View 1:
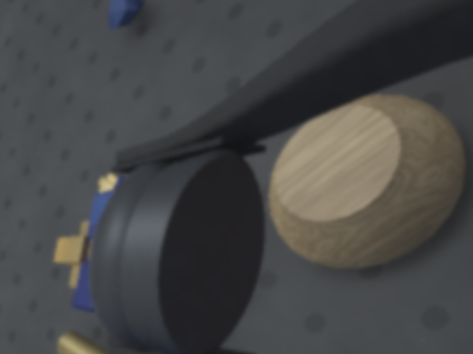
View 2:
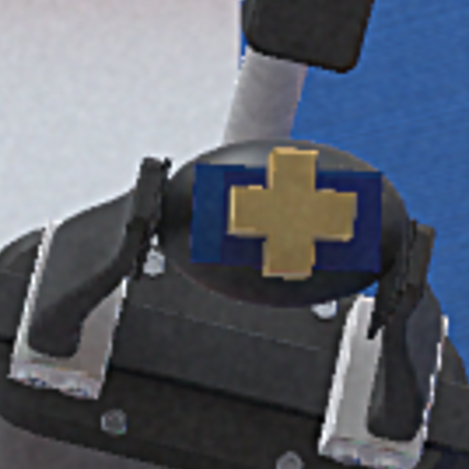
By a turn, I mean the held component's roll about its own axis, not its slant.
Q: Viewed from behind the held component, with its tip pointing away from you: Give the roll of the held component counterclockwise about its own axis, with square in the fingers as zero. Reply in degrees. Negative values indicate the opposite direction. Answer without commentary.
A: -11
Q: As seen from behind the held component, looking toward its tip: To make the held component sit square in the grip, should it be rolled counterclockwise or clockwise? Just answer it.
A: counterclockwise
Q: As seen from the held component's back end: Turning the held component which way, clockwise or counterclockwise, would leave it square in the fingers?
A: counterclockwise
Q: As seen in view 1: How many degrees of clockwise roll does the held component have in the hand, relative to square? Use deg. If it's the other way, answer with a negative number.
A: 11
